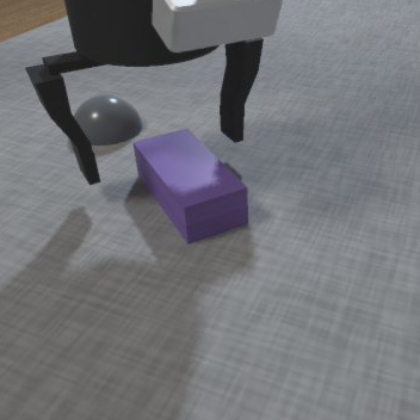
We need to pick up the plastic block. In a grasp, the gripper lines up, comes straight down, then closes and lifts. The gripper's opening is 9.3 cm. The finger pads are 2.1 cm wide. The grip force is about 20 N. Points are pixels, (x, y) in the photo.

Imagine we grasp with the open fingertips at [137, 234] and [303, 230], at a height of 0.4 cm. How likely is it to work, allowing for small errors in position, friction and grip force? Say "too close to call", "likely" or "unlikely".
unlikely
